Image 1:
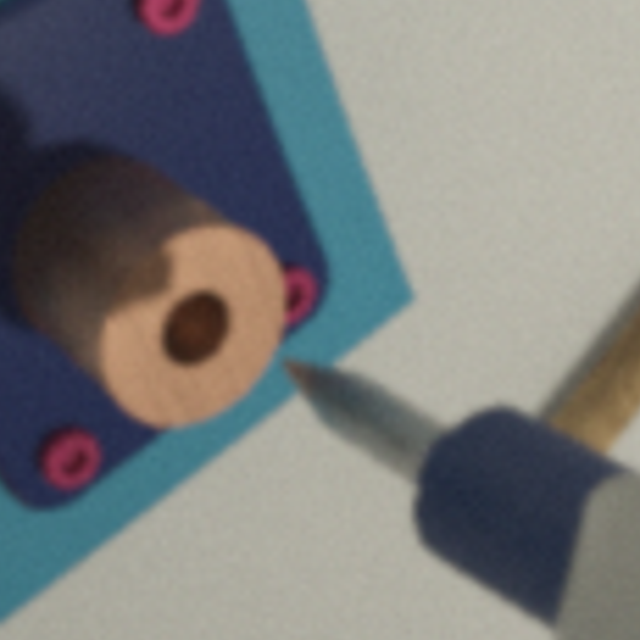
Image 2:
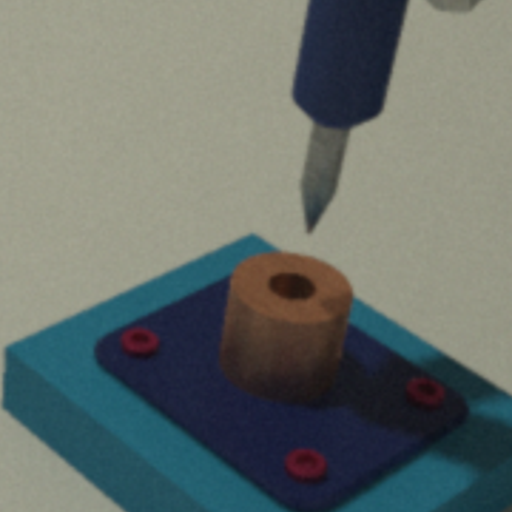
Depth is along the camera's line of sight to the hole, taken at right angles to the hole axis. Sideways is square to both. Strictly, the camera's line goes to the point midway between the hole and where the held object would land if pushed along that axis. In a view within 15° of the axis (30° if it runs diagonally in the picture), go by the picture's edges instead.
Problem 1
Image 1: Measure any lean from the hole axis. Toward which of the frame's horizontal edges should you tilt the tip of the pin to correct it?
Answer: Toward the top edge
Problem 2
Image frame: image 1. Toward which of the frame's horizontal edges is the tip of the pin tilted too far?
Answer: Toward the bottom edge
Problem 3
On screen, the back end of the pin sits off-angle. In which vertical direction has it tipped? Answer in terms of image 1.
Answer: Up
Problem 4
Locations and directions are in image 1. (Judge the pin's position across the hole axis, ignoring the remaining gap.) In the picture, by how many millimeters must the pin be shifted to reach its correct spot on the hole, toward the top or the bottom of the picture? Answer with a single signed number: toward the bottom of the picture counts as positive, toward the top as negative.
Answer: +1.9 mm
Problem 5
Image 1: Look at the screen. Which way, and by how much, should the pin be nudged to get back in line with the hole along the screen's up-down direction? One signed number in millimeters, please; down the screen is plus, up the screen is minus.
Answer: +1.9 mm
